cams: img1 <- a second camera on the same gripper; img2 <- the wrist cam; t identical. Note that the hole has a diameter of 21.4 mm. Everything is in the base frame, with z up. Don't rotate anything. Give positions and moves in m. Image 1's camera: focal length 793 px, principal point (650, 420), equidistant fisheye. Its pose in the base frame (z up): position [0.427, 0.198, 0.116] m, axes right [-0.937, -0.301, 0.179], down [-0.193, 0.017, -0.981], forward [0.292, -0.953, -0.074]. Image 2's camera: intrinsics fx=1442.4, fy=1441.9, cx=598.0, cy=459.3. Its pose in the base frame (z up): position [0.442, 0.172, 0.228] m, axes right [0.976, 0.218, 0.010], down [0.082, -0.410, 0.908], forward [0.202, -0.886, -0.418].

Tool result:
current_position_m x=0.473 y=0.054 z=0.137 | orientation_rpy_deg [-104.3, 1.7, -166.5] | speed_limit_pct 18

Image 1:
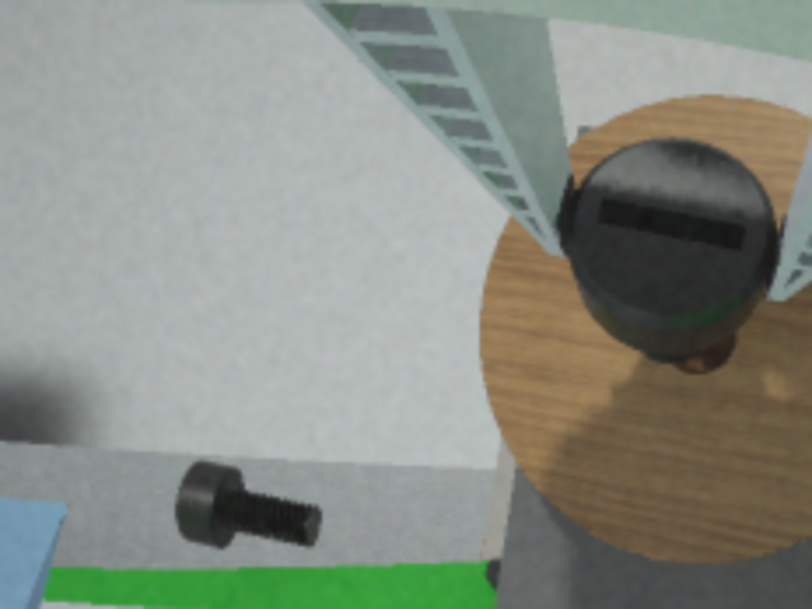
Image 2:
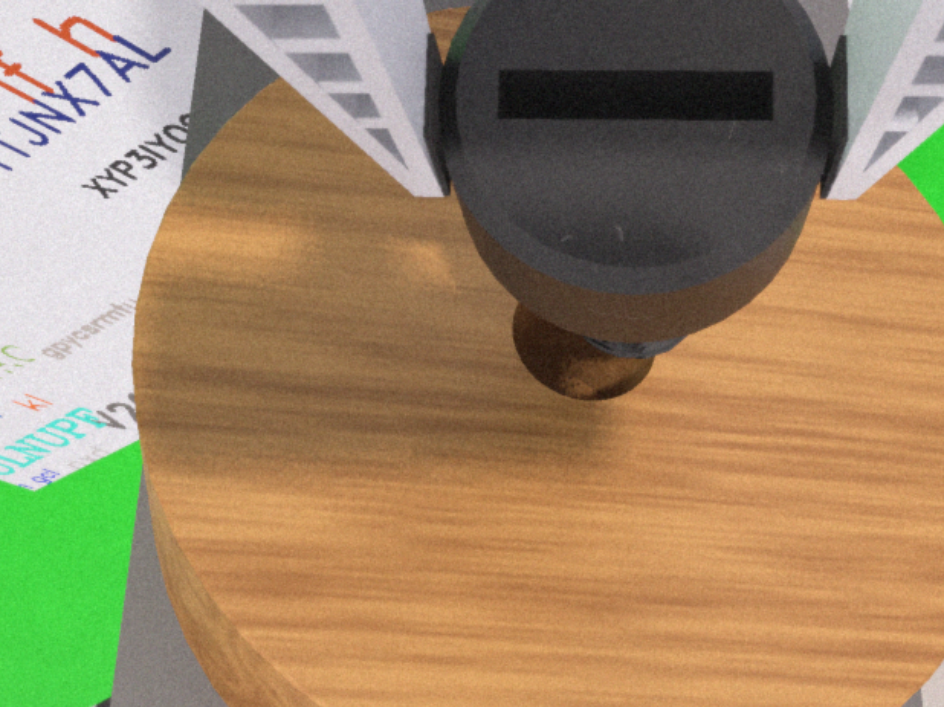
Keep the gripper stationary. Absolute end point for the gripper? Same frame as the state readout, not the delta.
x=0.473 y=0.054 z=0.137

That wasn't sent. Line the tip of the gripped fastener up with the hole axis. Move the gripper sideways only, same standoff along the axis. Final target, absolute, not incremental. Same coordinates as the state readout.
x=0.469 y=0.054 z=0.137
